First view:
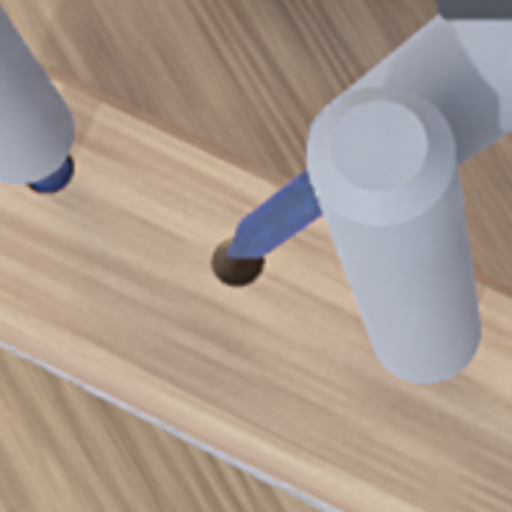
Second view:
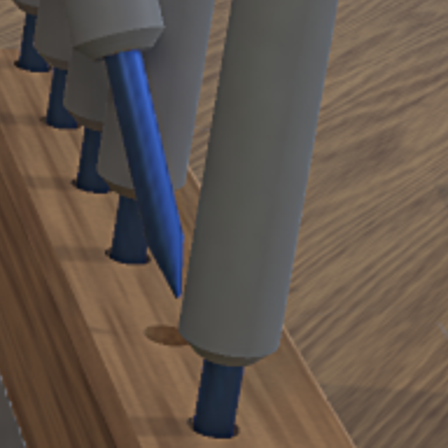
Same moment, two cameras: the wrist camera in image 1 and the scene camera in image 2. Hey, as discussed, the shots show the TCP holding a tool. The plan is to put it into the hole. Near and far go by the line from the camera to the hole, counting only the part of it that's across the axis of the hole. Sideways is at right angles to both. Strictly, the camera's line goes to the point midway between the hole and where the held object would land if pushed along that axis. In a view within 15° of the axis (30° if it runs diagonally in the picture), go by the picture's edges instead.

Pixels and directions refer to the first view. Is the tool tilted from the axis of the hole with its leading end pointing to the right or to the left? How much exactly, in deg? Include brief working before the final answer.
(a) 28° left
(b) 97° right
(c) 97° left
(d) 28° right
Leading end at (230, 254)
50 mm back along its center line: (462, 82)
If it were straight, that would be at (125, 66)
The difference has a component of 291.1 px to the right
At about 12.21 px/mm, that's 291.1 / 12.21 = 23.8 mm
Its tail end leans asin(23.8 / 50) = 28° that way, so its leading end points to the left
=> a
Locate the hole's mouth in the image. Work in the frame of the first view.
(238, 261)
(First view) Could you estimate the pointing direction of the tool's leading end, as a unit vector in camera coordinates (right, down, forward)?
[-0.53, 0.25, 0.81]
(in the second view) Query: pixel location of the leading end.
(178, 297)
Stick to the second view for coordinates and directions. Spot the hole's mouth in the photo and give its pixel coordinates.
(167, 335)
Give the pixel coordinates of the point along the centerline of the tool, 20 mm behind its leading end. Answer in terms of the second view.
(140, 130)
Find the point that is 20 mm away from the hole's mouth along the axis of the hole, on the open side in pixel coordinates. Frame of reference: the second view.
(194, 176)
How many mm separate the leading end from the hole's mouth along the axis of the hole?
4.7 mm
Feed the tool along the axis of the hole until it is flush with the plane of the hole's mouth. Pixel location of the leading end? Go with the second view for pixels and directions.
(172, 334)
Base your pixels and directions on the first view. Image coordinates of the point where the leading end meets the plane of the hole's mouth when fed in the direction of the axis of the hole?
(237, 267)
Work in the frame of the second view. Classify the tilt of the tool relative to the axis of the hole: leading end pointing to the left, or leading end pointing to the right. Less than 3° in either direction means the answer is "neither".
Right
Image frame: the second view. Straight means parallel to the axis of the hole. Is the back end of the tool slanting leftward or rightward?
It slants leftward.
